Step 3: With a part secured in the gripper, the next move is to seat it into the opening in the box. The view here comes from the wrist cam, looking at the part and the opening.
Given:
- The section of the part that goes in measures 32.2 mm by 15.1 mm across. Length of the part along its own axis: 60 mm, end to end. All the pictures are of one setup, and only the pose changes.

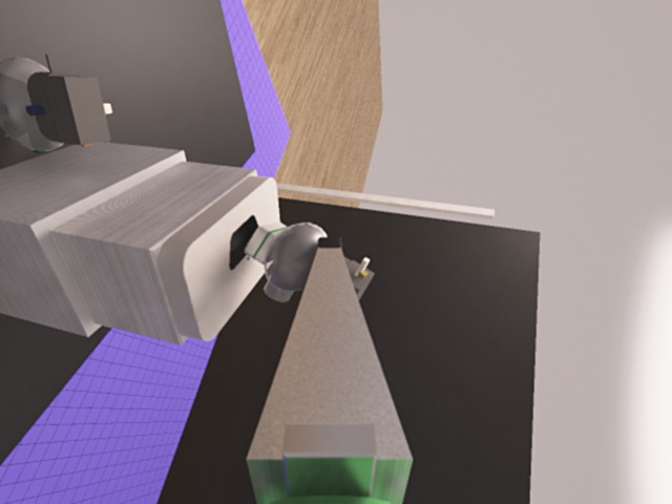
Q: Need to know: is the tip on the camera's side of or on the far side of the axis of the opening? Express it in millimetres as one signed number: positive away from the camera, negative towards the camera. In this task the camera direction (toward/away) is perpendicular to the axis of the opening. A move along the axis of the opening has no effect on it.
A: 5.4

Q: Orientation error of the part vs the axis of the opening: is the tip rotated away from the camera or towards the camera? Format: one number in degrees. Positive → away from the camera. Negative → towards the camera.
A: -2
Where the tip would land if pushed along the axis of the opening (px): (250, 233)

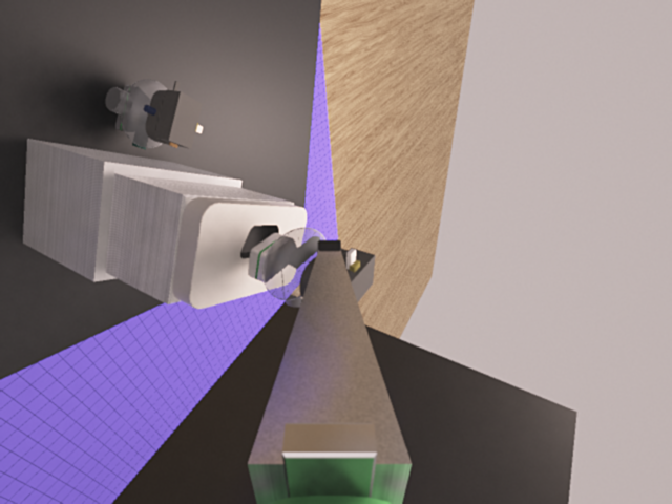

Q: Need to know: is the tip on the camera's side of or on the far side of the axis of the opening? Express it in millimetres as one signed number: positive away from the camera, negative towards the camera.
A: -3.5

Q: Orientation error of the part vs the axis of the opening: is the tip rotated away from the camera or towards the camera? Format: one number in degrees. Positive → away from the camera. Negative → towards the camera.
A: 0
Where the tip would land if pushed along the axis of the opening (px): (256, 248)

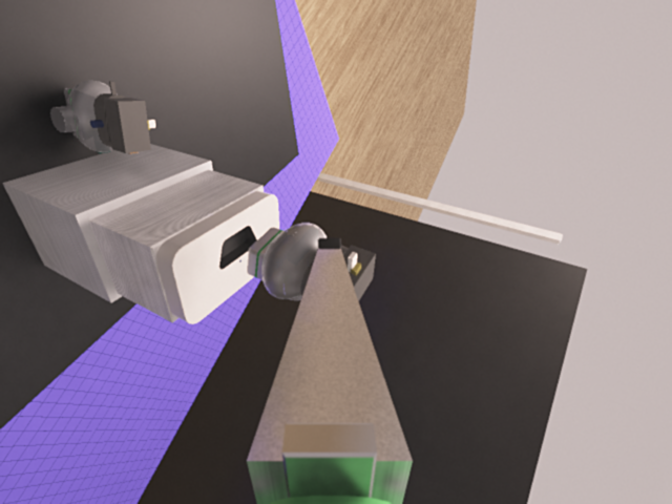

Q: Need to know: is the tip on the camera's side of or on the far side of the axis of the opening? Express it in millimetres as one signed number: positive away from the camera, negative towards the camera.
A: -20.0

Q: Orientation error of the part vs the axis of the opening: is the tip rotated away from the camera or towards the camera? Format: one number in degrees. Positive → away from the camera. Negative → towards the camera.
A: -3
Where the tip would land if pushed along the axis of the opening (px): (221, 231)

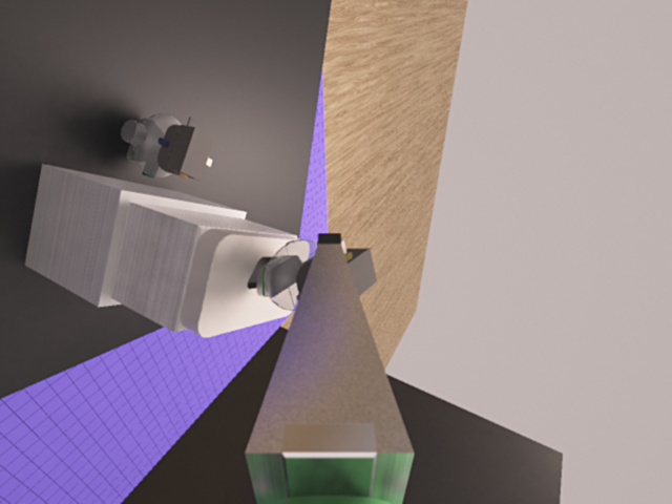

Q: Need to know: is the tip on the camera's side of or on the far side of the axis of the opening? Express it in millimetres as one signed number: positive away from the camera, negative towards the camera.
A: -1.1

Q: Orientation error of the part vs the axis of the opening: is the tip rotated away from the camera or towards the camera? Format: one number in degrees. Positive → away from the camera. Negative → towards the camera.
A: 18
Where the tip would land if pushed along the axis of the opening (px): (268, 271)

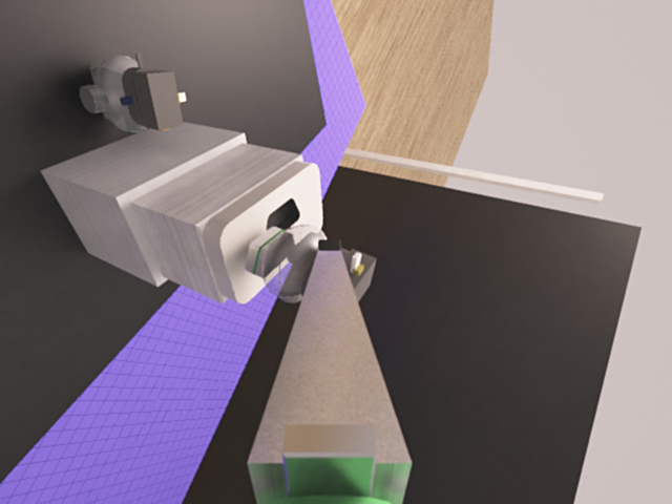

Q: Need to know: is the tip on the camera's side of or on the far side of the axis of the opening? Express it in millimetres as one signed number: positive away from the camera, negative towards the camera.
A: -18.4

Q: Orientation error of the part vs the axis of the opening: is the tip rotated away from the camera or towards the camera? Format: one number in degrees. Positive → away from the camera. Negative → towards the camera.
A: -7
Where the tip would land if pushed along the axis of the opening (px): (255, 242)

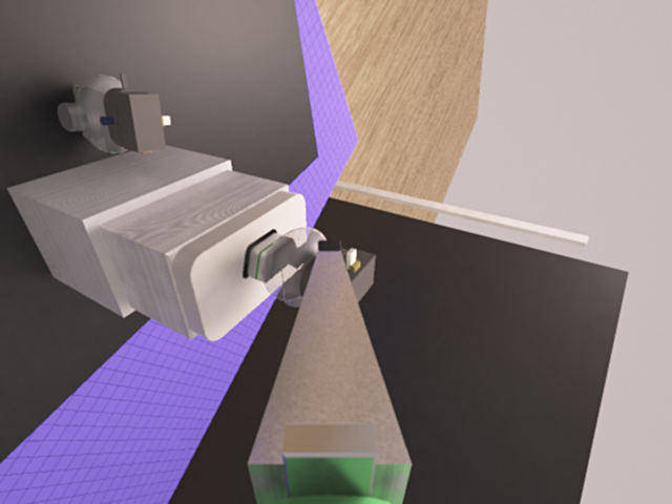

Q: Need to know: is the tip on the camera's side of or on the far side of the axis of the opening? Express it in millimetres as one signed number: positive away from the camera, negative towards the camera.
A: 0.0

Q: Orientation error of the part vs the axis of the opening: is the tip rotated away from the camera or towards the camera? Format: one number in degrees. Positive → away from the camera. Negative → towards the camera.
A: 0
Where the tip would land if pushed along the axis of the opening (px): (262, 251)

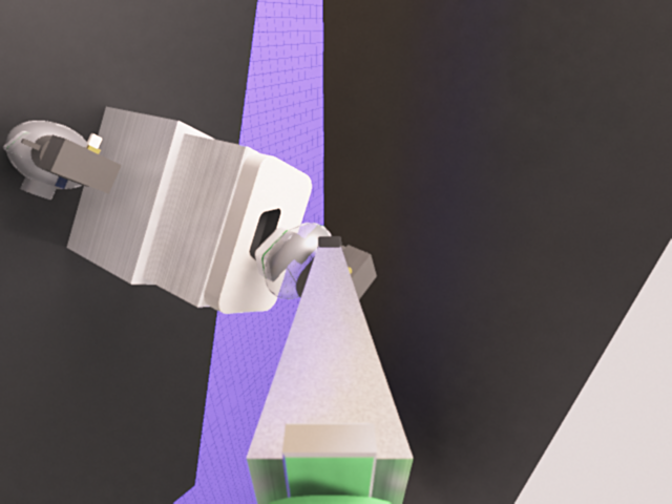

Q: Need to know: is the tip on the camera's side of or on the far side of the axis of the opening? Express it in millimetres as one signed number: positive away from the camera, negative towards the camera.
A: -0.3

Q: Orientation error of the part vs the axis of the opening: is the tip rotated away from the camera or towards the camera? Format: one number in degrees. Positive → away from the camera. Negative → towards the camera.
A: 6
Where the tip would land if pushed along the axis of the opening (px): (261, 242)

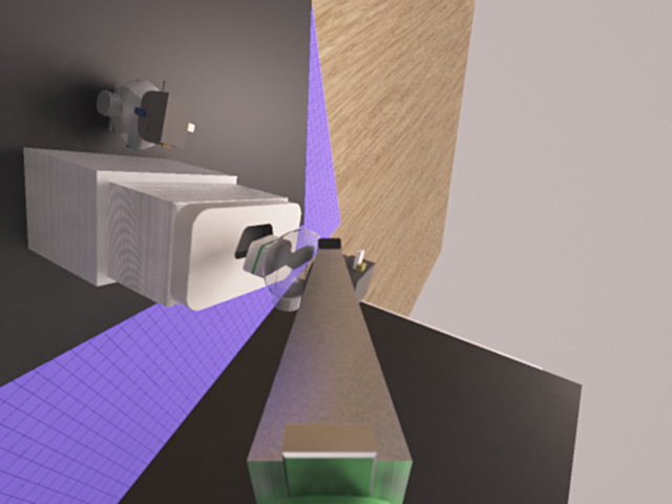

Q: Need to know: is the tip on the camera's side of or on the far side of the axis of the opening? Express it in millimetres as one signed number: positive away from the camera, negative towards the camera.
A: -11.4

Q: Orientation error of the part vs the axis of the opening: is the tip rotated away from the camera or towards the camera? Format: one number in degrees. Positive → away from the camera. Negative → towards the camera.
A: -9
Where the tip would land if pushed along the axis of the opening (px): (242, 244)
